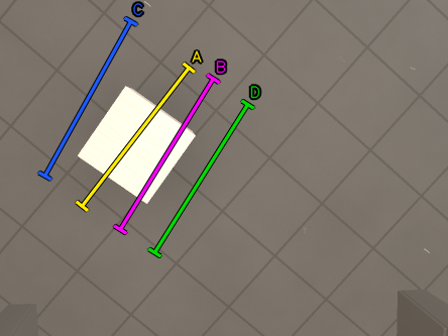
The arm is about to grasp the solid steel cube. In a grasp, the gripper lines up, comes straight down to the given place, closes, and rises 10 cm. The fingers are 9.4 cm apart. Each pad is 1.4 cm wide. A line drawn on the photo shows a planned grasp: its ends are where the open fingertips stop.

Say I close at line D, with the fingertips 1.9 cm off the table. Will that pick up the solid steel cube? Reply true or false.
false
